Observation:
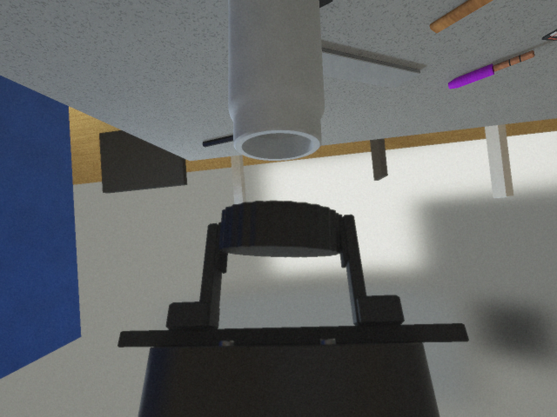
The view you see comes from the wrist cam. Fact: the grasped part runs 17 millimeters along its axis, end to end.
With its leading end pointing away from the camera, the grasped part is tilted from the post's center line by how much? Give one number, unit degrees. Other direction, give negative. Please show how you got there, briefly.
If it were straight, the grasped part would be seen about 84° from end-on
It's seen about 77° from end-on
Its rear end leans 84 - 77 = 7° towards the camera, so its leading end points away from the camera
Final answer: 7

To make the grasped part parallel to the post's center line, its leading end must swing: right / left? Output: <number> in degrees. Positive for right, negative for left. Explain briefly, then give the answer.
Leading end at [280, 216]
10 mm back along its center line: [279, 237]
If it were straight, that would be at [280, 237]
The difference has a component of 1.1 px left
At about 2.19 px/mm, that's 1.1 / 2.19 = 0.5 mm
Its rear end leans asin(0.5 / 10) = 3° that way, so its leading end points right
Final answer: -3

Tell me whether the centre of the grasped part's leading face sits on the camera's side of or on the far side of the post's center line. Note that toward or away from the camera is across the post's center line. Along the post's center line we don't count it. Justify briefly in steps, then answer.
Leading end at [280, 216], post at [277, 147]
Gap along the axis ≈ 38.3 mm
Pushed straight on, it lands at [277, 137]
Its miss has a component of 10.3 px towards the camera
Scale that way ≈ 0.73 px/mm
Offset = 10.3 / 0.73 = 14.1 mm
Final answer: Camera's side

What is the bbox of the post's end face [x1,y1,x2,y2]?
[235, 130, 320, 160]

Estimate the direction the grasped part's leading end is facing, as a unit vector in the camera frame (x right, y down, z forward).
[0.03, -0.97, 0.25]
